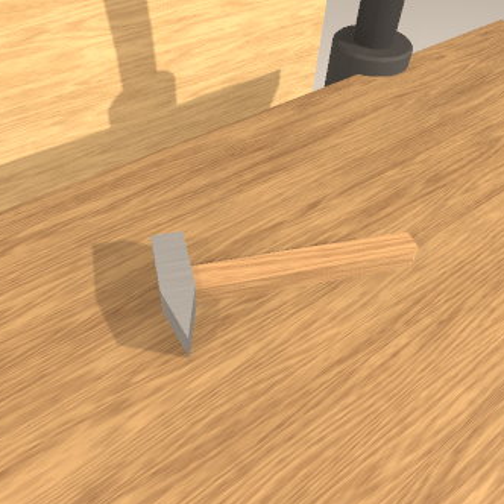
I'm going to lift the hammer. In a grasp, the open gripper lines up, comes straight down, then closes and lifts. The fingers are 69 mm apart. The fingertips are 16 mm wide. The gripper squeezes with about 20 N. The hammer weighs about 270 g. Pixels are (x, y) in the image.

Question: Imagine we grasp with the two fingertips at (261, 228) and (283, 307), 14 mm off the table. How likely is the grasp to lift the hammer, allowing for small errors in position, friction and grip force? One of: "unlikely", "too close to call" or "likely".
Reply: too close to call
